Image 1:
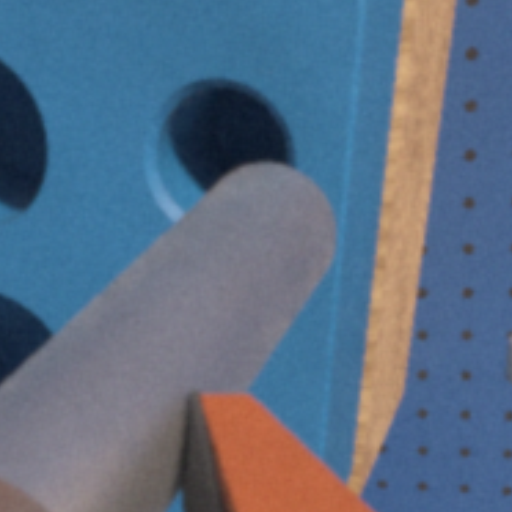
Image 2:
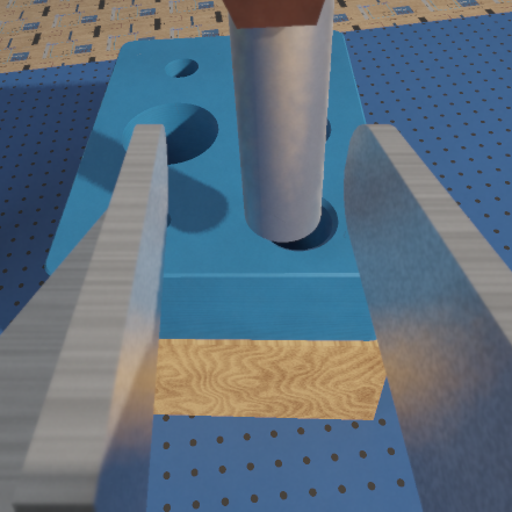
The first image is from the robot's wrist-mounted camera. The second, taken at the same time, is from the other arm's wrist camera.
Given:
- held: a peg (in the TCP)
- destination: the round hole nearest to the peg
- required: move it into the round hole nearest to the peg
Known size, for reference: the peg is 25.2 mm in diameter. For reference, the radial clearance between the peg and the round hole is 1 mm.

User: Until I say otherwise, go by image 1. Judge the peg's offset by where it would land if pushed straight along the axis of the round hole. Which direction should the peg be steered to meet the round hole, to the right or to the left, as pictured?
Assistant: It should be steered to the left.

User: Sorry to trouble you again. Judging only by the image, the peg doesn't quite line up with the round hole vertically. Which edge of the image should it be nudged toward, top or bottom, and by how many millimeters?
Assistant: Top, 6 mm

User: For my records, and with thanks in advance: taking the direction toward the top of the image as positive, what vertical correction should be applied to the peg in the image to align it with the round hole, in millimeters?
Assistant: +6 mm
